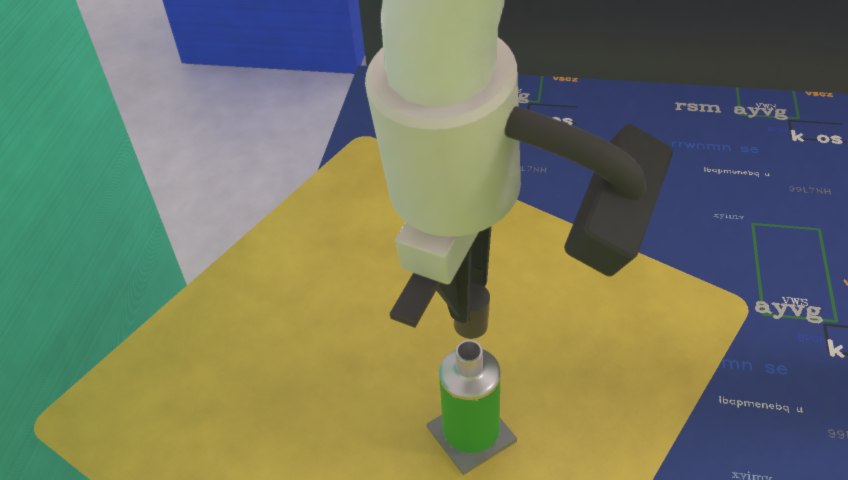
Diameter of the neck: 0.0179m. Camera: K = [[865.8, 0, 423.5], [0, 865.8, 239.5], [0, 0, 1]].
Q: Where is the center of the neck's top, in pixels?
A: [469, 350]

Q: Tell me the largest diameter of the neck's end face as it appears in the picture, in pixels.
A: 28 px

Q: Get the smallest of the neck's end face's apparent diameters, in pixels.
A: 23 px

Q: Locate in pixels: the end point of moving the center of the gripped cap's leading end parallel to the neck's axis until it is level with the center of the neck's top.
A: [471, 348]

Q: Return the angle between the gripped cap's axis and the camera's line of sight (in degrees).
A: 35 degrees

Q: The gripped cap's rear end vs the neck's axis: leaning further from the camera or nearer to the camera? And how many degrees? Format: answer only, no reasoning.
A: nearer, 3 degrees

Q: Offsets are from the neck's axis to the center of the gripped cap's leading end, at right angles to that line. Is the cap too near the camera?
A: No

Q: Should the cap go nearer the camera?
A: Yes

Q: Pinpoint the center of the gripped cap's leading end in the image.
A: [470, 324]

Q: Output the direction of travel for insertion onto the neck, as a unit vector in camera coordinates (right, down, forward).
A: [0.05, 0.69, 0.72]

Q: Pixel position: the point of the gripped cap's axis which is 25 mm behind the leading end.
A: [472, 300]

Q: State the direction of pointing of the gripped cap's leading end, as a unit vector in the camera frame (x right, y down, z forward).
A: [0.01, 0.65, 0.76]

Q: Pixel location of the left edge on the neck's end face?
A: [455, 351]

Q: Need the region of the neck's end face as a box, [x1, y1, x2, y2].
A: [455, 339, 483, 362]
